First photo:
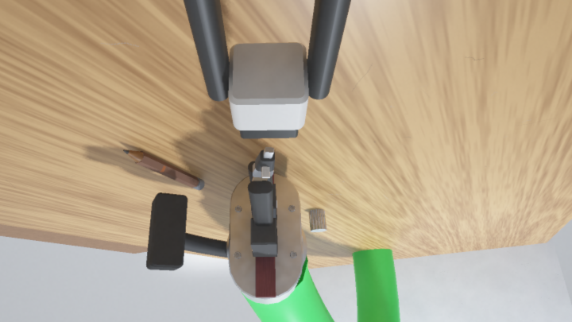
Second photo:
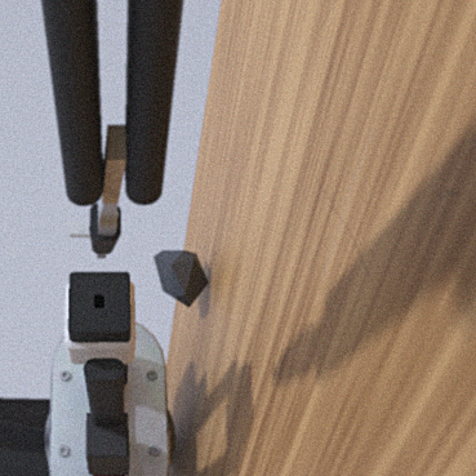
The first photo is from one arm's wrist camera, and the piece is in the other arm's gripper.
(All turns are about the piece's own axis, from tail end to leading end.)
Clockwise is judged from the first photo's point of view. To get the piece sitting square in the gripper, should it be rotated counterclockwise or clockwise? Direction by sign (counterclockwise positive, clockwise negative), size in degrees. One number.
0
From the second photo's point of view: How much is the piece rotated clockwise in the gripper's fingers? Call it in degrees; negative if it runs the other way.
0
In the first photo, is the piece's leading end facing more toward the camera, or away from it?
Toward
